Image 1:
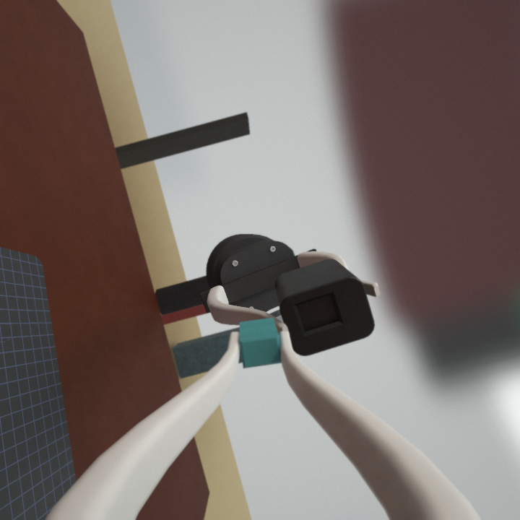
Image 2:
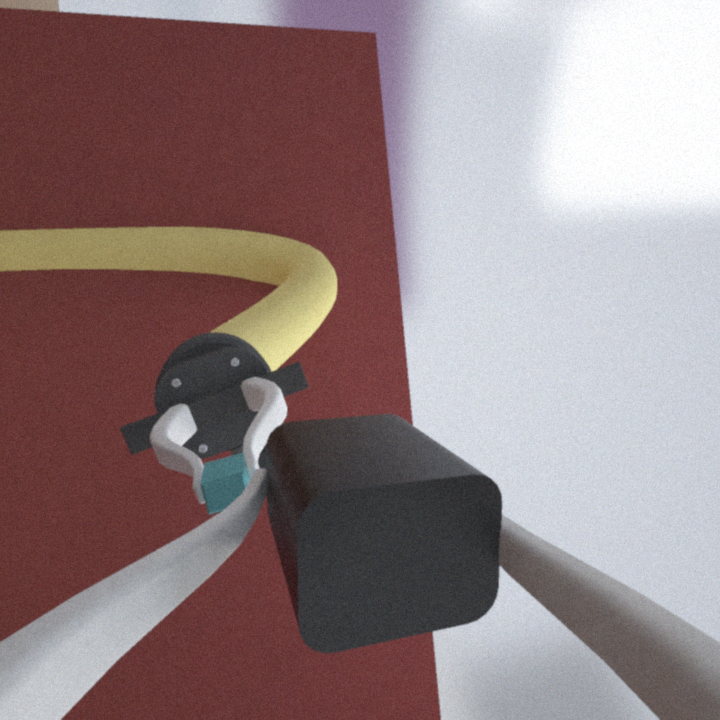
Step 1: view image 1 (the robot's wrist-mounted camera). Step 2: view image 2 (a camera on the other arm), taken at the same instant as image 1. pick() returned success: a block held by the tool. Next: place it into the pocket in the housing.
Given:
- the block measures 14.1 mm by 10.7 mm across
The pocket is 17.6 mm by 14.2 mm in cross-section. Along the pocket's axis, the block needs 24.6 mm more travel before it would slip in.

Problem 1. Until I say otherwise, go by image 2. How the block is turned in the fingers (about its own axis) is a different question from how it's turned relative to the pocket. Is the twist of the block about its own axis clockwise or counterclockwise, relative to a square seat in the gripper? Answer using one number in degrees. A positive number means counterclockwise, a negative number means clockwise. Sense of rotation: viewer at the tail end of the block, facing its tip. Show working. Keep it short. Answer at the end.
Across its tip, its midline runs from (206, 499) to (245, 488)
Square in the fingers, that would run from (207, 501) to (244, 486)
So it's rolled about 7° counterclockwise
Final answer: 7
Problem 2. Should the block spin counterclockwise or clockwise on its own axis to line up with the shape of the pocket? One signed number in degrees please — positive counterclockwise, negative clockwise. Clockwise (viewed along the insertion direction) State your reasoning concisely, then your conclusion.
Across its tip, its midline runs from (206, 499) to (245, 488)
Matched to the pocket, that would run from (206, 496) to (245, 492)
So it's rolled about 11° clockwise
Final answer: 11
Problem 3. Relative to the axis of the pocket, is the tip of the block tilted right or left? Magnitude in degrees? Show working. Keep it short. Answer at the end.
Tip at (226, 494)
20 mm back along its center line: (227, 474)
If it were straight, that would be at (224, 472)
The difference has a component of 2.7 px right
At about 2.9 px/mm, that's 2.7 / 2.9 = 0.9 mm
Its tail end leans asin(0.9 / 20) = 3° that way, so its tip points left
Final answer: 3° left
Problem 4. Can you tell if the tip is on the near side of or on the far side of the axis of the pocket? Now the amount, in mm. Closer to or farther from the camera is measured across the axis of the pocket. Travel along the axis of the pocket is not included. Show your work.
Tip at (226, 494), pocket at (327, 482)
Gap along the axis ≈ 24.6 mm
Pushed straight in, it lands at (229, 529)
Its miss has a component of 7.1 px to the far side
Scale that way ≈ 3.26 px/mm
Offset = 7.1 / 3.26 = 2.2 mm
Final answer: 2.2 mm to the far side
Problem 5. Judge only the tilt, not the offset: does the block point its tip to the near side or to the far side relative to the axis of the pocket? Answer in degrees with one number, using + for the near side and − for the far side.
3
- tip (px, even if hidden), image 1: (257, 331)
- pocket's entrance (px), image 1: (318, 314)
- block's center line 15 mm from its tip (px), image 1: (259, 344)
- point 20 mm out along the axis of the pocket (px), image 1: (325, 329)
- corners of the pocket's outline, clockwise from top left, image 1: (296, 306), (331, 295), (339, 322), (305, 333)
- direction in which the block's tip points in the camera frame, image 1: [-0.05, -0.12, 0.99]
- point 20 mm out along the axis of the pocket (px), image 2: (313, 460)
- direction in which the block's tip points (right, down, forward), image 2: [0.23, 0.11, -0.97]
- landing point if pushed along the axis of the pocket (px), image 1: (257, 312)
